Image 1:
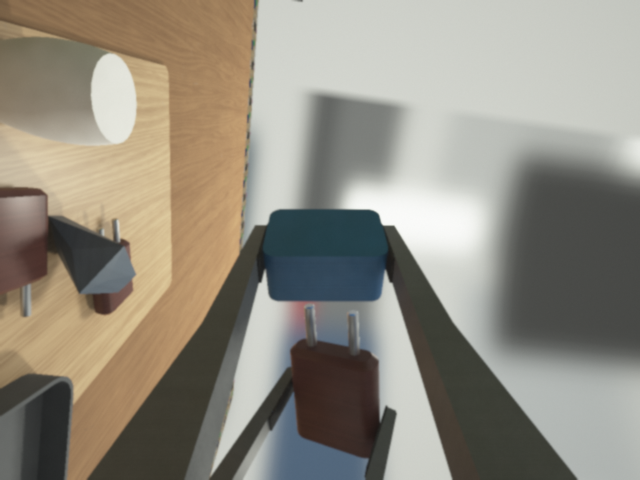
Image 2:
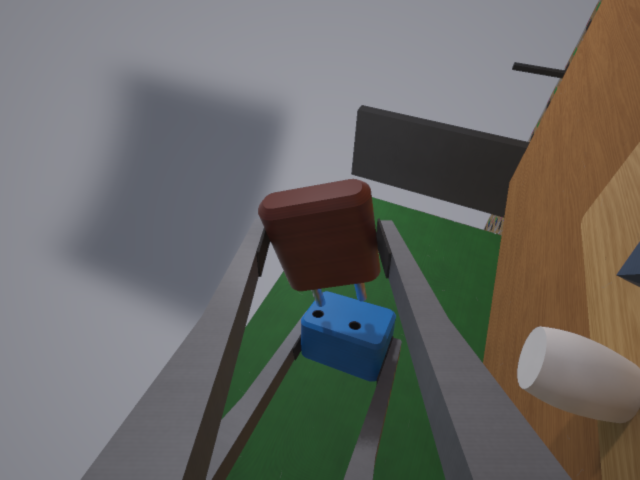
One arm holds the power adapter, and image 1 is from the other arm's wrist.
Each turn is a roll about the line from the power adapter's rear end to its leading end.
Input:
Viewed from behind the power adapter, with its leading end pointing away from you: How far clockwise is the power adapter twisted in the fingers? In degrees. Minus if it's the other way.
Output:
-2
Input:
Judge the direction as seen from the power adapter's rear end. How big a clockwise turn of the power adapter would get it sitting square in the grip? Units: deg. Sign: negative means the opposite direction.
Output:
+2
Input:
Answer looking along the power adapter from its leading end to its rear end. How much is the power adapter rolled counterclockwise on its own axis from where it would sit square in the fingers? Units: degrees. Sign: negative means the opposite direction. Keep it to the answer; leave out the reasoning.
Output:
-2
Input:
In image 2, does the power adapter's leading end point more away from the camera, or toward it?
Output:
away
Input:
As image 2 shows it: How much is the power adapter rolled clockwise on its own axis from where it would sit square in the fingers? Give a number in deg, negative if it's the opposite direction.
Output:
-2
